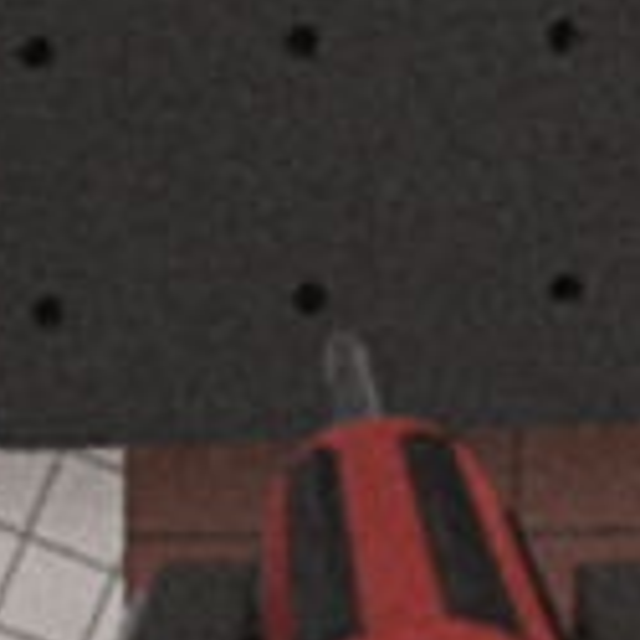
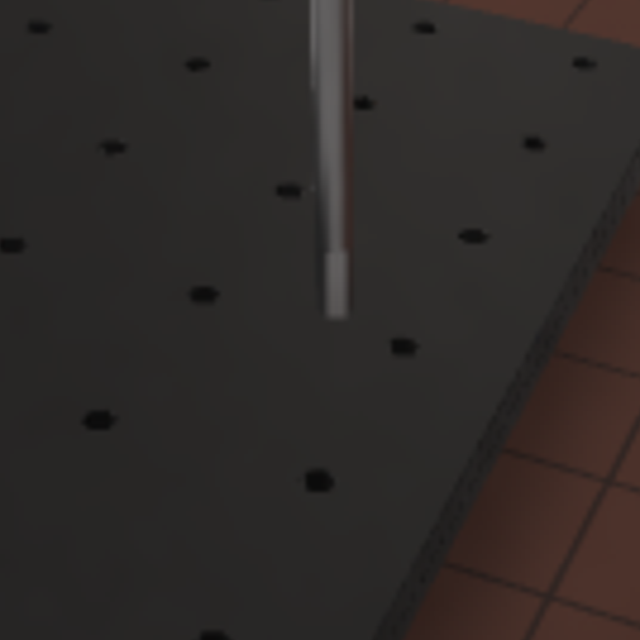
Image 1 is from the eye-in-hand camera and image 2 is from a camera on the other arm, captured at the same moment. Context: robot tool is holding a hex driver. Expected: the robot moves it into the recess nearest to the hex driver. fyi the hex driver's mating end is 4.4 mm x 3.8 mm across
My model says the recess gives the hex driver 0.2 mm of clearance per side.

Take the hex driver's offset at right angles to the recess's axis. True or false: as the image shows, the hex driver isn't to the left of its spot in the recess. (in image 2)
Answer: True
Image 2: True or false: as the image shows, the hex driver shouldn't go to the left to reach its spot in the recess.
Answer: False
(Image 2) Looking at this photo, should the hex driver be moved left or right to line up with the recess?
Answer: It should be moved left.
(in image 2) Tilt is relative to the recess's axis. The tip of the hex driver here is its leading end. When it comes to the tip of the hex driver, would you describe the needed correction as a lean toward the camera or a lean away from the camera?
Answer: Toward
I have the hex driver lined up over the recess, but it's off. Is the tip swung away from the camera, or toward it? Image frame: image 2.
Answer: Away from the camera.
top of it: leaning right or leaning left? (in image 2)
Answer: left
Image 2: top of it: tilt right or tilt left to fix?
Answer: right
